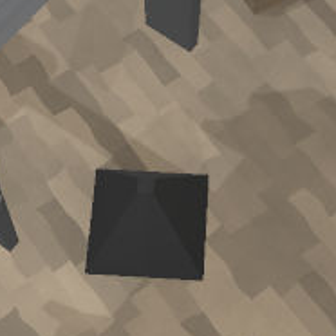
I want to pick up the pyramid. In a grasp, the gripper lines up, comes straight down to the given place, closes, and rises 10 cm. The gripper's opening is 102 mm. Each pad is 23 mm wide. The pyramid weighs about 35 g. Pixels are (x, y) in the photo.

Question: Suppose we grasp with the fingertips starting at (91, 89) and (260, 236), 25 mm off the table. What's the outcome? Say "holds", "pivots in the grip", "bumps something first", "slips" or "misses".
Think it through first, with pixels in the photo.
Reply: Way in: clear.
The fingers overlap it by 6 mm from their tips.
They meet a corner or a slope.
That's too steep for friction to hold.
Answer: slips
